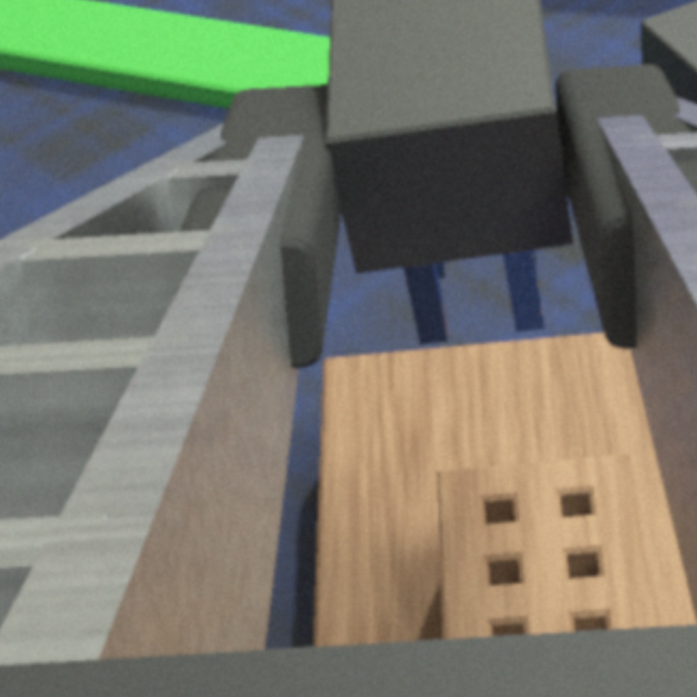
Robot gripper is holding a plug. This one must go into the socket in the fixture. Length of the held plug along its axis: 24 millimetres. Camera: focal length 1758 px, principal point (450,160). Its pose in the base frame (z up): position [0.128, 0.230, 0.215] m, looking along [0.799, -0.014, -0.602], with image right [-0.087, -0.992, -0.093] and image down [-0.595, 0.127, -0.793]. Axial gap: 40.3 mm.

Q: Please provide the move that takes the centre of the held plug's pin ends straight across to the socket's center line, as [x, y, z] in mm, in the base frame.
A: [-0.2, -3.3, 0.0]

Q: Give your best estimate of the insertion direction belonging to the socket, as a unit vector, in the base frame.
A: [0.00, 0.00, -1.00]

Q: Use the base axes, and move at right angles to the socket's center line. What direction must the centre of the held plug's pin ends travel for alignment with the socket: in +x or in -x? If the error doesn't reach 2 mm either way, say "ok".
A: ok

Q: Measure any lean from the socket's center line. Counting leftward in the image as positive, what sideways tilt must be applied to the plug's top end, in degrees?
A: -3.0°

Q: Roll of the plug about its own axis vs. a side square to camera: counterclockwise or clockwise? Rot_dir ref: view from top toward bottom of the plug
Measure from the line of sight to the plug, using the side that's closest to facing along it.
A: clockwise

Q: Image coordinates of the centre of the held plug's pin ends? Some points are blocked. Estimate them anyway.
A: (476,264)

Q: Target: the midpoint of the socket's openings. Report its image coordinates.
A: (543,565)

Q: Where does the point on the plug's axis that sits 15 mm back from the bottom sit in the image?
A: (451,126)

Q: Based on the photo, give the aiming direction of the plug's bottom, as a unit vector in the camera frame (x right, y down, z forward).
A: [0.14, 0.79, 0.60]

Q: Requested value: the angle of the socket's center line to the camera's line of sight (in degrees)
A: 39.8

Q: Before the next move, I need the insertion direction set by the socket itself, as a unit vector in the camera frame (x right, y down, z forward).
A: [0.09, 0.79, 0.60]

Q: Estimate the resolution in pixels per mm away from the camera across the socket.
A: 7.9

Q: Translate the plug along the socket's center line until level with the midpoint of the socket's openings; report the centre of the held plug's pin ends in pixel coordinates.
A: (510,568)

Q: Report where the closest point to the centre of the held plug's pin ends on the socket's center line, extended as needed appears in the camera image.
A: (514,261)
